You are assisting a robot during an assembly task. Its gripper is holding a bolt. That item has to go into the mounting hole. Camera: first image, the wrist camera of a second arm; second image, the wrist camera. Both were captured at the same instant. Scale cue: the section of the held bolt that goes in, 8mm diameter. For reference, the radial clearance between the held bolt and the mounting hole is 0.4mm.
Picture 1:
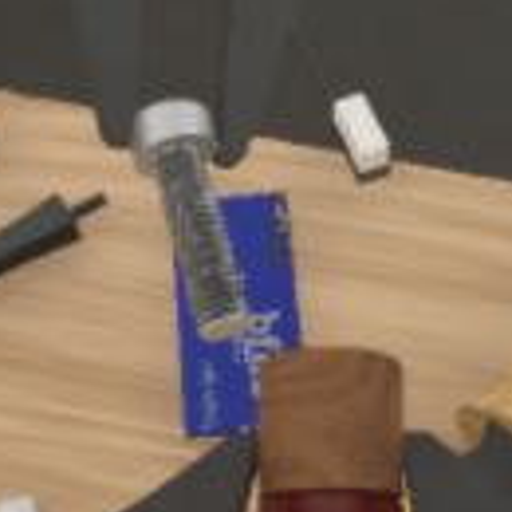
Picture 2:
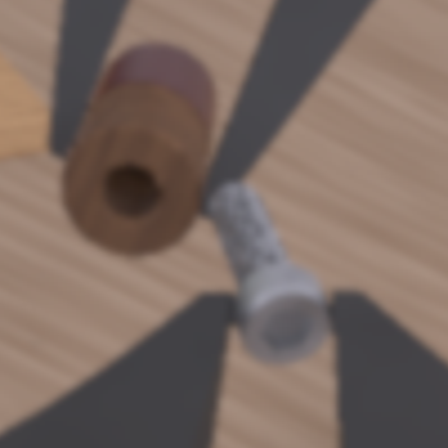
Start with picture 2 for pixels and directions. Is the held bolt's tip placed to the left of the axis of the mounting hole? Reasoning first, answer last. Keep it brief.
Tip at (235, 206), mounting hole at (130, 194)
Gap along the axis ≈ 3.6 mm
Pushed straight in, it lands at (236, 197)
Its miss has a component of 104.0 px right
Scale that way ≈ 6.77 px/mm
Offset = 104.0 / 6.77 = 15.4 mm
Final answer: no
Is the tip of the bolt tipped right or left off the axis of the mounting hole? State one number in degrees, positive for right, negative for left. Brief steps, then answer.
Tip at (235, 206)
30 mm back along its center line: (283, 320)
If it were straight, that would be at (223, 302)
The difference has a component of 63.1 px right
At about 7.88 px/mm, that's 63.1 / 7.88 = 8.0 mm
Its rear end leans asin(8.0 / 30) = 15° that way, so its tip points left
Final answer: -15
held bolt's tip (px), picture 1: (226, 330)
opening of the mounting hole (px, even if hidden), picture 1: (330, 366)
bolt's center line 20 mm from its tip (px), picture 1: (188, 198)
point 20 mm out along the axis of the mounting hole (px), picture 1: (329, 233)
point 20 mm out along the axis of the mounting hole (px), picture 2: (113, 252)
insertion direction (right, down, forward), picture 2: [0.04, -0.52, 0.85]
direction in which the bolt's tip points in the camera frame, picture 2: [-0.22, -0.59, 0.78]
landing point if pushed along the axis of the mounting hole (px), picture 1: (225, 355)
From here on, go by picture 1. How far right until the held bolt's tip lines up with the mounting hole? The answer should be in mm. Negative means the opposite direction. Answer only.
14.8
